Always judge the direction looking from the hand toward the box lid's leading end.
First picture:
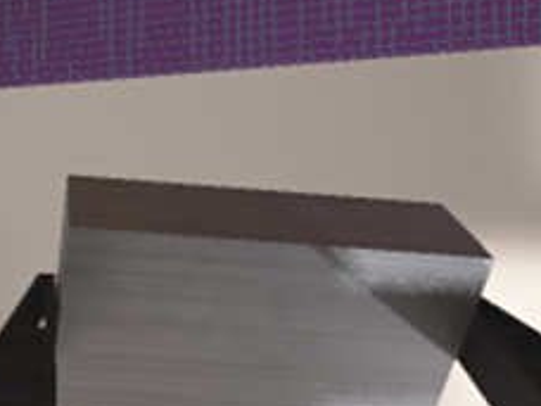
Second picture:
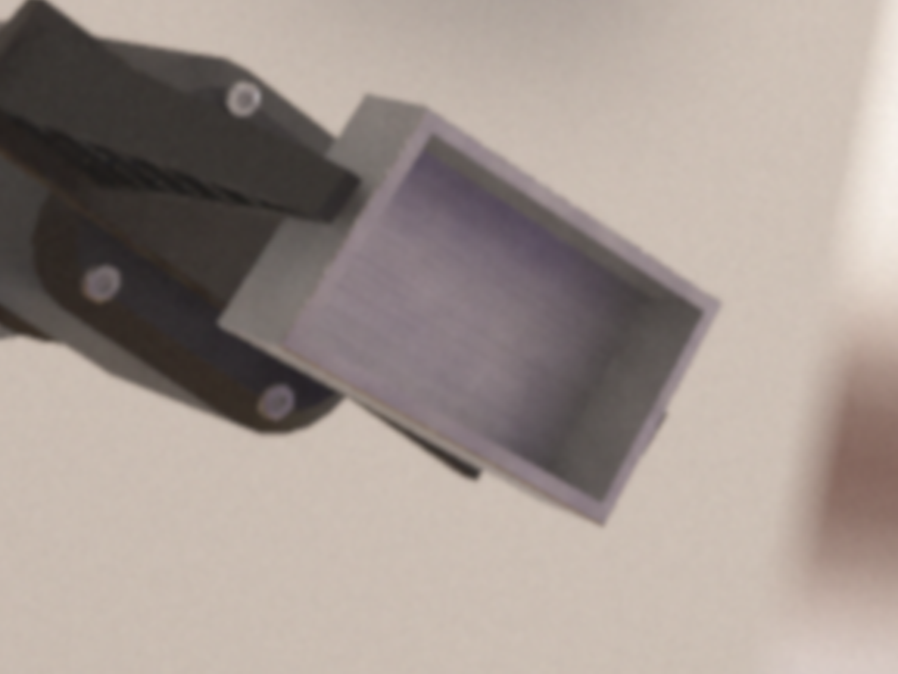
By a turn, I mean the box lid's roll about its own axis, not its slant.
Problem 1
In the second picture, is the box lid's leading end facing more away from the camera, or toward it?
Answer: toward
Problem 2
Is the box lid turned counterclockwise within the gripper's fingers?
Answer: no
